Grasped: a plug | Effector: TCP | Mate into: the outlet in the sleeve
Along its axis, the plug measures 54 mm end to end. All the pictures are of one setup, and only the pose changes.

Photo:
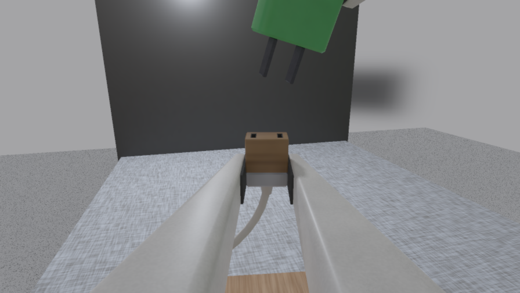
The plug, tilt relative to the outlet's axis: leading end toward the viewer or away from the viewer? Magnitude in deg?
3° away

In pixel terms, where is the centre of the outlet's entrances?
(266, 135)

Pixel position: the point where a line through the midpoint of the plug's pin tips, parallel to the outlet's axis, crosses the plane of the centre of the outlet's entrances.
(275, 139)

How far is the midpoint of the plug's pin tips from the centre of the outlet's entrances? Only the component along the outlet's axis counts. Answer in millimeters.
27.2 mm

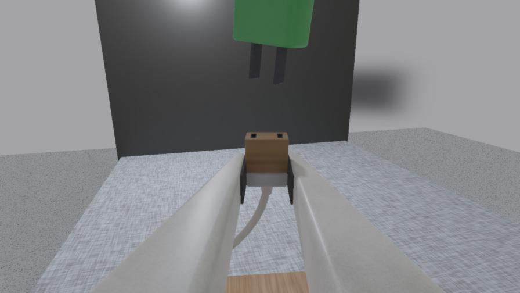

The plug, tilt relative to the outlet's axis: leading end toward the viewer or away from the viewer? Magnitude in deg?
5° away

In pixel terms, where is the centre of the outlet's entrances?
(266, 135)

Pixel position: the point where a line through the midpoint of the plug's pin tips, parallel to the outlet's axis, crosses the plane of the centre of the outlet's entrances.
(266, 138)

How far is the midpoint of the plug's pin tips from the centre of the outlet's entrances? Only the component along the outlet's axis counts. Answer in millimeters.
26.1 mm

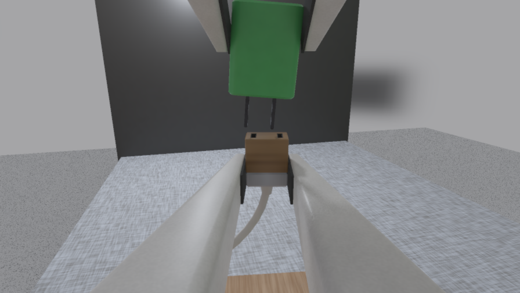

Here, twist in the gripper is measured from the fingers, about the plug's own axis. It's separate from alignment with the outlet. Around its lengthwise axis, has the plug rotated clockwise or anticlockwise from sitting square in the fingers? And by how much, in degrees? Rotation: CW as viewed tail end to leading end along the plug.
0°

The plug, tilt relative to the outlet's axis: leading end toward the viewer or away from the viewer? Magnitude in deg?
0°

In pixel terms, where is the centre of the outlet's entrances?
(266, 135)

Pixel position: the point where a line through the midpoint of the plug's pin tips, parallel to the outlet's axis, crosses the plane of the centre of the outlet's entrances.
(258, 133)

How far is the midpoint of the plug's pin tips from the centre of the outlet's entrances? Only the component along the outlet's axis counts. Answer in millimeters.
3.5 mm

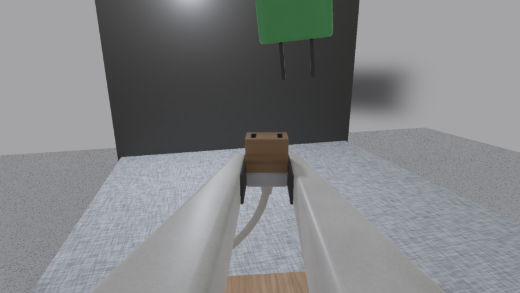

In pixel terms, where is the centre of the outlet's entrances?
(266, 135)

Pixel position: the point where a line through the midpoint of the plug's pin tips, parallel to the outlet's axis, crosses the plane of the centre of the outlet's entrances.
(296, 137)

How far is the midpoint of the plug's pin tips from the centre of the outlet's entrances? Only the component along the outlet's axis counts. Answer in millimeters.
27.2 mm
